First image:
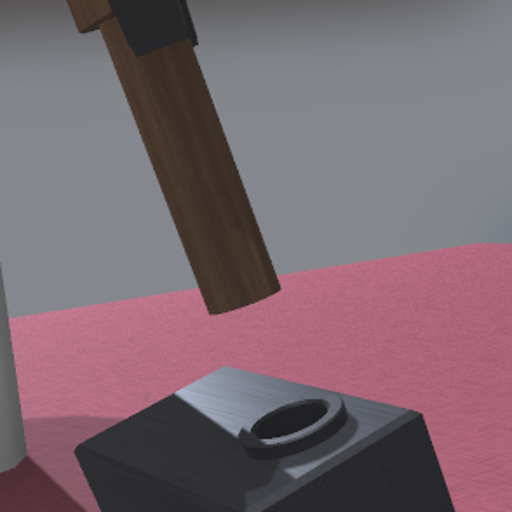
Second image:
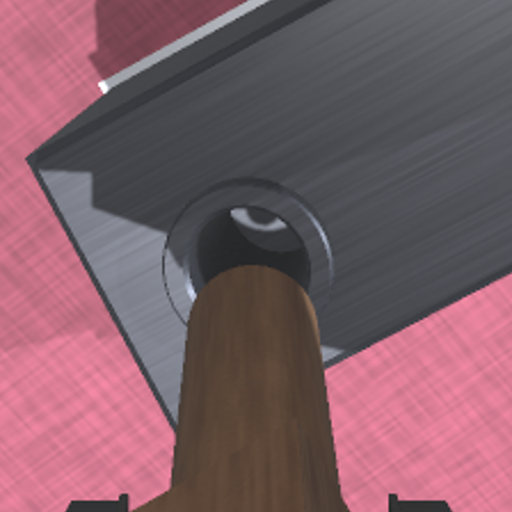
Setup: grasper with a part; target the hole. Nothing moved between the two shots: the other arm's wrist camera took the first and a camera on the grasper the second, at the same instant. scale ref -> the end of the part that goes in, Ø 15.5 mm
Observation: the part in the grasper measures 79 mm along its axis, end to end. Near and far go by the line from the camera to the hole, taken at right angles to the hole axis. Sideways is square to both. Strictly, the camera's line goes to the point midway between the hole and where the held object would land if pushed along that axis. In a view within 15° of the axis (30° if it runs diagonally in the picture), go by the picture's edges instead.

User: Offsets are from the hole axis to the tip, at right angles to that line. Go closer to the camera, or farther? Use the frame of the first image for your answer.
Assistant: Closer.
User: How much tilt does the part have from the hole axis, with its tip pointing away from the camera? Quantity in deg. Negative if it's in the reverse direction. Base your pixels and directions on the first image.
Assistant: -8
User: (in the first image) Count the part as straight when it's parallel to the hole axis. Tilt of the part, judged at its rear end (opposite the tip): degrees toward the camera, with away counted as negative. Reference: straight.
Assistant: -8°
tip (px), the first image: (245, 301)
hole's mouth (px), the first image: (290, 418)
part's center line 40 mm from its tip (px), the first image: (173, 109)
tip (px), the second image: (252, 330)
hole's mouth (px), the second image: (246, 269)
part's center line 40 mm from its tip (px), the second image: (254, 468)
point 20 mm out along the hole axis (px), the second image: (223, 316)
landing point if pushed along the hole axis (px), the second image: (278, 268)
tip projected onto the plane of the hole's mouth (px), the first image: (287, 411)
